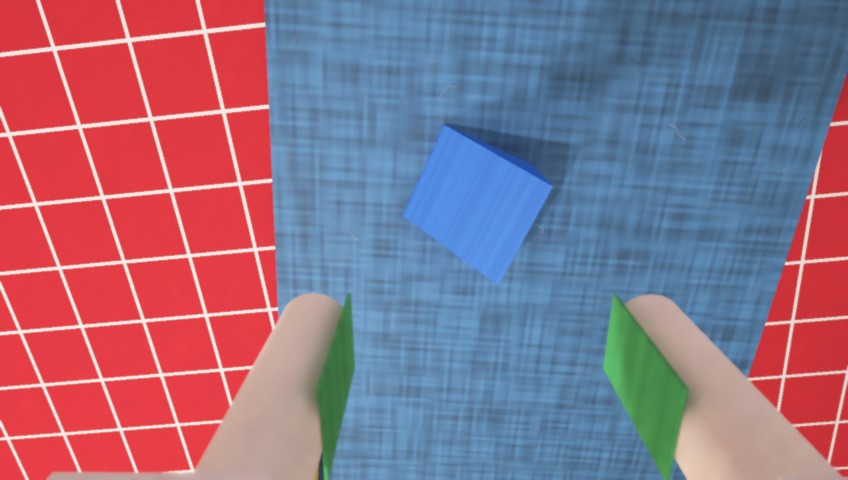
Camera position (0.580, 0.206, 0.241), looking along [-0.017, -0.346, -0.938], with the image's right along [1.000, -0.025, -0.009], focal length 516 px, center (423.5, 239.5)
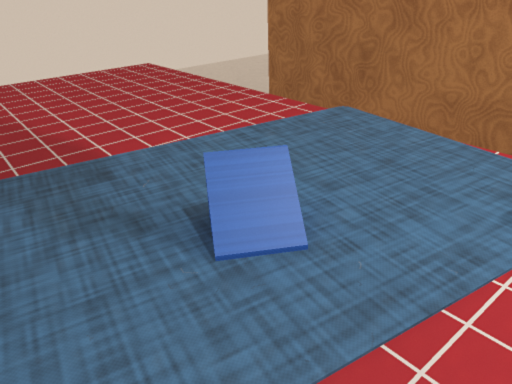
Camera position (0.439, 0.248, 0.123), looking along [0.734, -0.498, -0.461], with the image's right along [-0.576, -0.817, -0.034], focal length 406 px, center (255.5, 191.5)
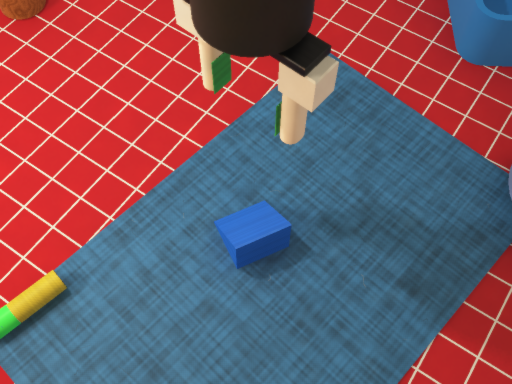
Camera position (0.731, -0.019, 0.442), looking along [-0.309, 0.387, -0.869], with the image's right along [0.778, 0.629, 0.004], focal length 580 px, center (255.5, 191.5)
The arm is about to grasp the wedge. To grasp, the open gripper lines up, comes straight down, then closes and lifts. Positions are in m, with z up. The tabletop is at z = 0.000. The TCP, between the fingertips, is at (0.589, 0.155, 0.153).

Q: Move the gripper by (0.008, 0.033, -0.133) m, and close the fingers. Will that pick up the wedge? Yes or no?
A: No
